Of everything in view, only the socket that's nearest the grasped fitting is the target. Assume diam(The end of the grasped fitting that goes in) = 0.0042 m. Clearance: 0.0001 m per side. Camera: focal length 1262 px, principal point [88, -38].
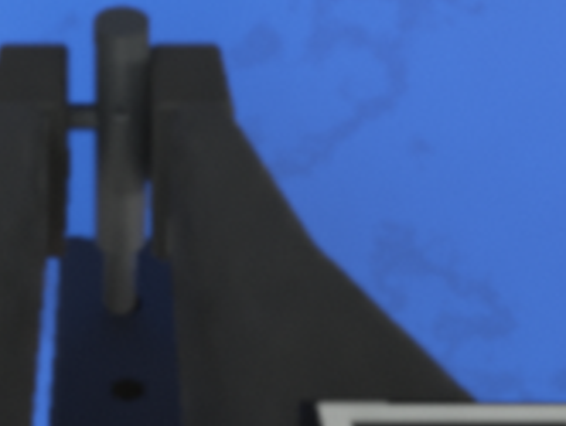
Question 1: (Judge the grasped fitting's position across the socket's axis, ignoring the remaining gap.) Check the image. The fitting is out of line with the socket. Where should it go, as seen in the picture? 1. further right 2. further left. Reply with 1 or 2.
1
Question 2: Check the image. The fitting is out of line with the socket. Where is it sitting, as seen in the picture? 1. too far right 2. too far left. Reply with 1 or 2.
2
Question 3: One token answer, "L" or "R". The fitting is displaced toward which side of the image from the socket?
L
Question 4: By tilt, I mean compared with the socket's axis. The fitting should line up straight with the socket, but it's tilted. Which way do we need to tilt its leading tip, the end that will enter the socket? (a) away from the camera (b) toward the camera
b
